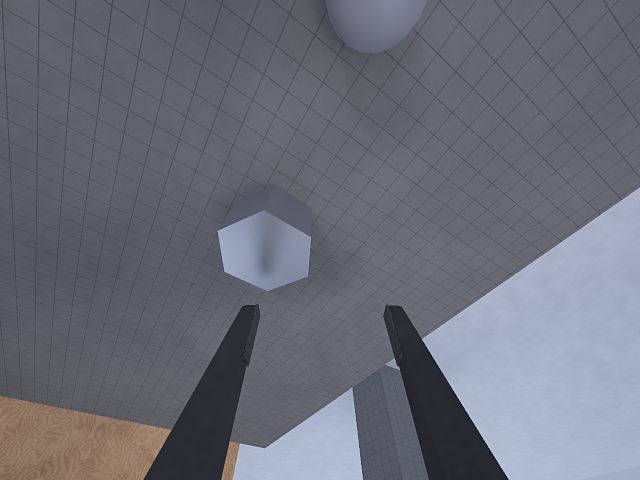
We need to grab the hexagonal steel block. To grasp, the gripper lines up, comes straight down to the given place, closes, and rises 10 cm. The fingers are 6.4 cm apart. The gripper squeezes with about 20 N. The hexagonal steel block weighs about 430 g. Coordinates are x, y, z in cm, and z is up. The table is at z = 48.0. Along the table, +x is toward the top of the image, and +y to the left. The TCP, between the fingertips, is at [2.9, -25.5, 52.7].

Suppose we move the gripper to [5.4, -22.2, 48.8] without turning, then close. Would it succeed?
Yes

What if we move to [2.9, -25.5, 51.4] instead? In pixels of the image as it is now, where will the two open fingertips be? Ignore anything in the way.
[264, 290] and [378, 291]

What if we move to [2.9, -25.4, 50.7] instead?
[265, 282] and [375, 282]
